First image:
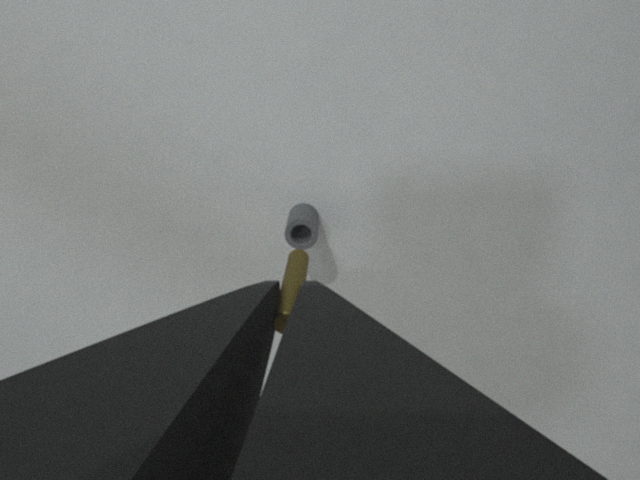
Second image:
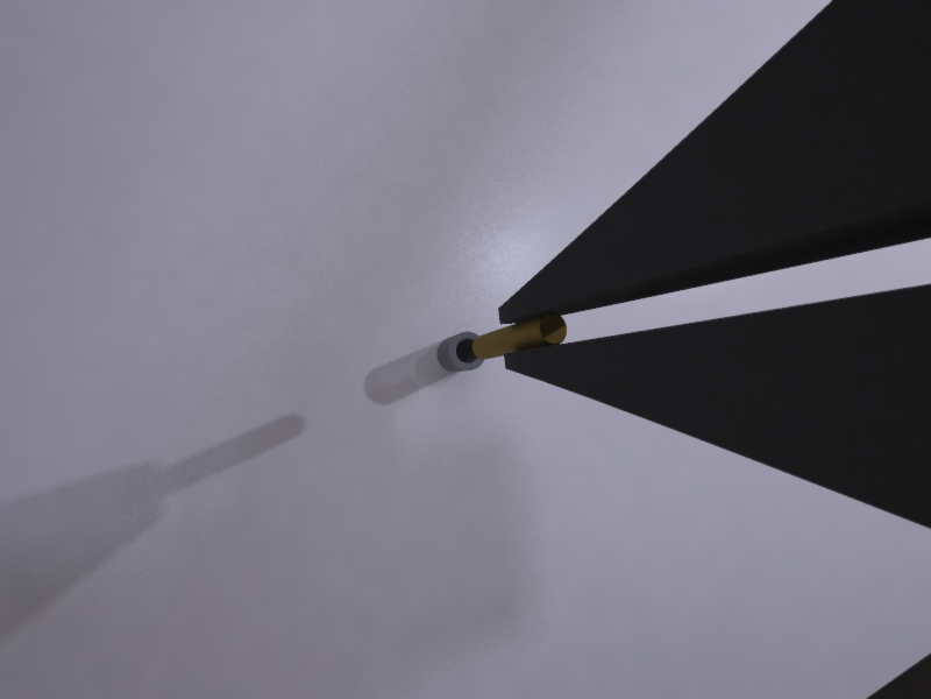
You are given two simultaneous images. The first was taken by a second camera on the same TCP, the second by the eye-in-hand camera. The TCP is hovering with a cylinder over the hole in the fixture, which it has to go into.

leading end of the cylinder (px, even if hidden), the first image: (298, 257)
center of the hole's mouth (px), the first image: (301, 234)
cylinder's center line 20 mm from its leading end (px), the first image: (293, 285)
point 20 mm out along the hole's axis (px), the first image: (297, 259)
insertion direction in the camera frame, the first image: [0.02, -0.43, 0.90]
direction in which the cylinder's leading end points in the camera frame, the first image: [0.03, -0.39, 0.92]
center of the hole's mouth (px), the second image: (467, 351)
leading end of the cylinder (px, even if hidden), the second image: (483, 347)
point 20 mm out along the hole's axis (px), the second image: (487, 346)
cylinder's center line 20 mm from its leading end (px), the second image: (512, 339)
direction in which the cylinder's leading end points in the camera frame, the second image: [-0.34, 0.09, 0.94]
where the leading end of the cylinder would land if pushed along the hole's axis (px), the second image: (466, 351)
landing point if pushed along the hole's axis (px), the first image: (301, 236)
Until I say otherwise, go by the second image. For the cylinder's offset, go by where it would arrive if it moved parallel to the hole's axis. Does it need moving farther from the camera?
Yes.
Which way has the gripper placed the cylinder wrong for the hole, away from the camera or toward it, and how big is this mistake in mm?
Toward the camera, 1 mm.
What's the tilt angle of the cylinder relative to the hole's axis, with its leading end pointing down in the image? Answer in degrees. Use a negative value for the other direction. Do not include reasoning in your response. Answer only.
0
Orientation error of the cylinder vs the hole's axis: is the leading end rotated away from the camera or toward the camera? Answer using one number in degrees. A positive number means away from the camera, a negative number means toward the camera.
-3
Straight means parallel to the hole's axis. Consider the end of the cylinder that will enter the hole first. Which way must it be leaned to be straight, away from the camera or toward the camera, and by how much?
Away from the camera, 3°
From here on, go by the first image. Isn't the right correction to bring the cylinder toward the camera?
Yes
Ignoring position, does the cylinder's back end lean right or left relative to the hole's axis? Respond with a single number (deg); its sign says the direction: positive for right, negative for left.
-1
